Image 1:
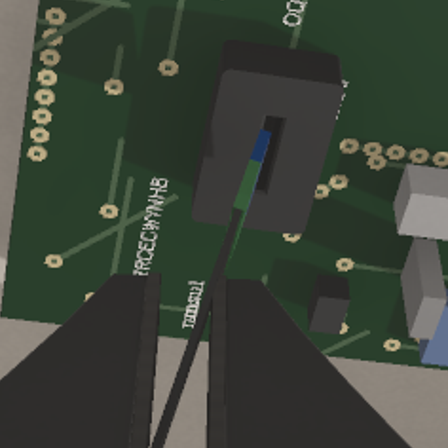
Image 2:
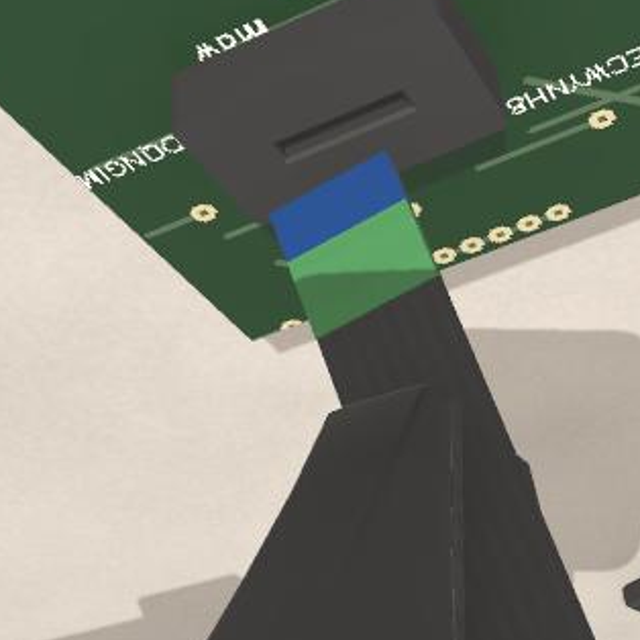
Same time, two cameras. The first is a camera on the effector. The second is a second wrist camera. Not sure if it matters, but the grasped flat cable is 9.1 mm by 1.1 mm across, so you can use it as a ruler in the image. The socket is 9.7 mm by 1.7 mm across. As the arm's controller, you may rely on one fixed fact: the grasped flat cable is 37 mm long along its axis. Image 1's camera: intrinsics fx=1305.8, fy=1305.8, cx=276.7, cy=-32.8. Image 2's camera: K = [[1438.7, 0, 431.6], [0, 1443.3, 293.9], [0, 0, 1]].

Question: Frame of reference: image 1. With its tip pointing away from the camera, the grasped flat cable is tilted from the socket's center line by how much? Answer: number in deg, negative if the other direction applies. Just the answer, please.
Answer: -6
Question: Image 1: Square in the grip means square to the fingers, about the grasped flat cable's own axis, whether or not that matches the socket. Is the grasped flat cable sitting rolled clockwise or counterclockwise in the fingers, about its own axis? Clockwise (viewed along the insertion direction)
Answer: Clockwise
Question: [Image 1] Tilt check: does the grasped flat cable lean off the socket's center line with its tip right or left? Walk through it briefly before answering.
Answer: Tip at (257, 161)
30 mm back along its center line: (163, 429)
If it were straight, that would be at (261, 413)
The difference has a component of 99.8 px left
At about 12.61 px/mm, that's 99.8 / 12.61 = 7.9 mm
Its rear end leans asin(7.9 / 30) = 15° that way, so its tip points right
Answer: Right
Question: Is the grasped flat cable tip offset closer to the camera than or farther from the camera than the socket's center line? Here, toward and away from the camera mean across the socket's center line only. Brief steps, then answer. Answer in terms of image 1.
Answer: Image 1: tip at (257, 161), socket at (265, 155)
Image 2: tip at (329, 185), socket at (342, 128)
Let g be the gap along the axis, d the offset away from image 1's camera, and s the offset to the right in image 1
s ≈ -0.8 mm
In image 1 it looks 0.5 mm out along the axis: 0.65 g + 0.76 d = 0.5
In image 2 it looks 3.7 mm out along the axis: 0.73 g - 0.4 d - 0.56 s = 3.7
Solving: g = 3.3 mm, d = -2.1 mm
Answer: Closer
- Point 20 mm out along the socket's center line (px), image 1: (269, 304)
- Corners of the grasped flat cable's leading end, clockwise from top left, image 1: (260, 129), (271, 132), (253, 192), (243, 188)
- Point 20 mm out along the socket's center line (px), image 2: (368, 373)
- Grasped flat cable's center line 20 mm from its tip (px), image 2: (433, 445)
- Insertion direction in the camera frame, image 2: [-0.12, -0.80, 0.59]
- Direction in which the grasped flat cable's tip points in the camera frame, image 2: [-0.35, -0.83, 0.43]
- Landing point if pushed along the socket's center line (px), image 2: (326, 149)
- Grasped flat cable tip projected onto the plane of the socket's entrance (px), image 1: (256, 139)
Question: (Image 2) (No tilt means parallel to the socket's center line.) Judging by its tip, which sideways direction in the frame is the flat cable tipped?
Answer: Left
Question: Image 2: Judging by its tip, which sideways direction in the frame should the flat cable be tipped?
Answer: Right
